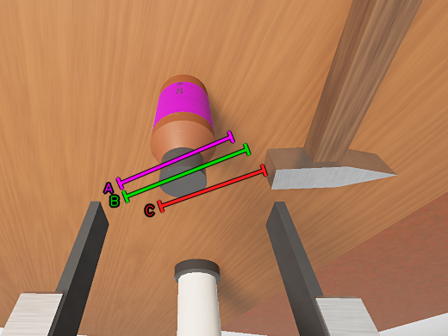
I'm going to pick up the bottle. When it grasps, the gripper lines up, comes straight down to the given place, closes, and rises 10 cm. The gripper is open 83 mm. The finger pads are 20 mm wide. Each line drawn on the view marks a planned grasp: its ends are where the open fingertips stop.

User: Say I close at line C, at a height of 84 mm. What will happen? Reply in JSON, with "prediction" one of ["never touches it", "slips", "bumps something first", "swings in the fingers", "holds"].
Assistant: {"prediction": "never touches it"}
